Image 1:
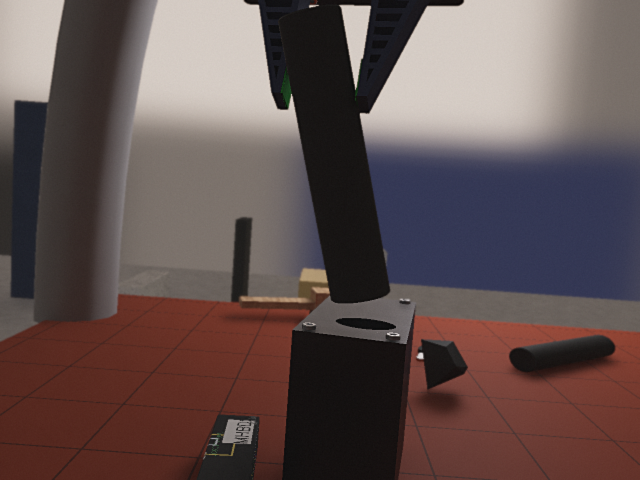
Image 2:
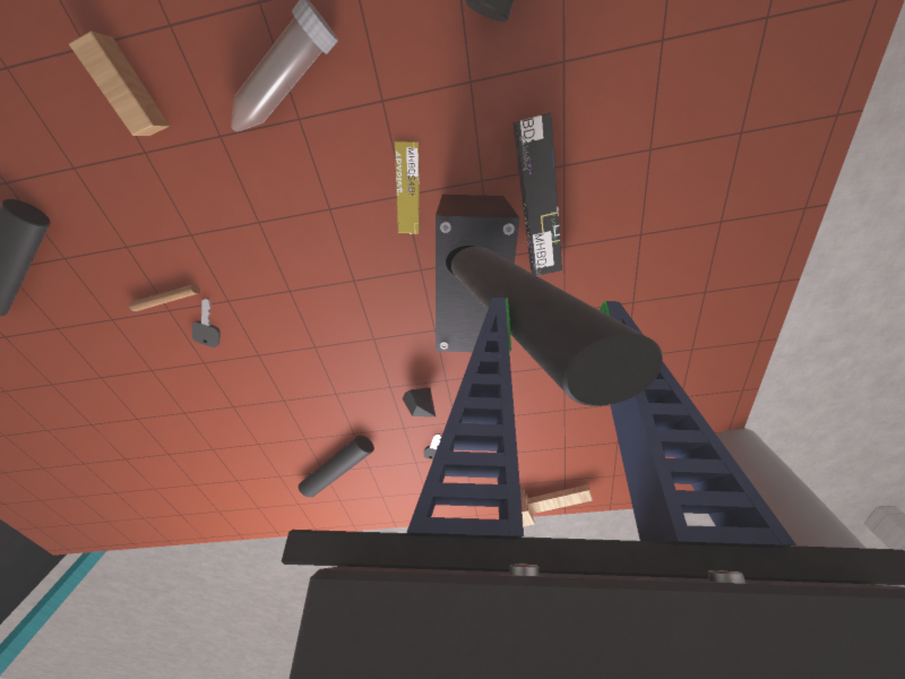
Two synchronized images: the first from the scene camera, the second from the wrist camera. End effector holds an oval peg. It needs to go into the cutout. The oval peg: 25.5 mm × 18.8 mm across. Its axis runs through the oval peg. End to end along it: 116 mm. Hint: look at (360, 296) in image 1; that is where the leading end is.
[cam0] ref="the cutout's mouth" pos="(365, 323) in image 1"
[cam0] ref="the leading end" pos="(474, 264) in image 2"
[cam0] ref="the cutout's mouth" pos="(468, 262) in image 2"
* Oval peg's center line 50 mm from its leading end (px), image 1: (339, 179)
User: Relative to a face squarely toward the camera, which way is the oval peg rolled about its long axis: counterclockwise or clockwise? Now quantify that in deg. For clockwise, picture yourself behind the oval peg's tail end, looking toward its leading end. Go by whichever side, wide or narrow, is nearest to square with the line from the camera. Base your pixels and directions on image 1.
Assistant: Clockwise, 10 degrees
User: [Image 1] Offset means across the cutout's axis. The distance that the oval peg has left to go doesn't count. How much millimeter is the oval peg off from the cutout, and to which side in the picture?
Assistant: 3.0 mm to the left
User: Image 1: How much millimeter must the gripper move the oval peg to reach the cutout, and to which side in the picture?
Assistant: 3.0 mm to the right
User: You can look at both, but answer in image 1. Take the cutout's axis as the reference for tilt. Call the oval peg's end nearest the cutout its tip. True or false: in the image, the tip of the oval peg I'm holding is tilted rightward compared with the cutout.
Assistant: True
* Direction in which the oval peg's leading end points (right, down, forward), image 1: [0.18, 0.97, 0.15]
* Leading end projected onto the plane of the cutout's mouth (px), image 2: (473, 257)
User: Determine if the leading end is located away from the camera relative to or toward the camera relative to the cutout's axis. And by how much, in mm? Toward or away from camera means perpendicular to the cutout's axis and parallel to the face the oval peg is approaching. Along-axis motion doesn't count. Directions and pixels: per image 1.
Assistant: Toward, 2.7 mm
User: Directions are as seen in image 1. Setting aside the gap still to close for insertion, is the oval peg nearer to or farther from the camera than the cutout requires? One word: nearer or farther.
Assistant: nearer
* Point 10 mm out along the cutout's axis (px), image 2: (468, 268)
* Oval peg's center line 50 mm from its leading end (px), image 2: (509, 291)
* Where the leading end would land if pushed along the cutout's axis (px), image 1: (358, 324)
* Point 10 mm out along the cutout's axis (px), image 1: (367, 300)
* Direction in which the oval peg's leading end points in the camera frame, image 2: [-0.22, -0.41, 0.89]
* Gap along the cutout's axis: 11.9 mm
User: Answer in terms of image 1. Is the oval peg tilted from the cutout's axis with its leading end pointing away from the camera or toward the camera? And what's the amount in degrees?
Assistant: Away, 5 degrees
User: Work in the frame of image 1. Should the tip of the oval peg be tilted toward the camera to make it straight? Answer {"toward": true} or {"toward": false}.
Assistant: {"toward": true}
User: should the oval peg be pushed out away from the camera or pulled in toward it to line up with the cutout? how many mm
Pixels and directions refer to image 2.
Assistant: pushed out away from the camera, 2.6 mm
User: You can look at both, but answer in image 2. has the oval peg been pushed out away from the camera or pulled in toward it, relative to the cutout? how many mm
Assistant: pulled in toward the camera, 2.6 mm
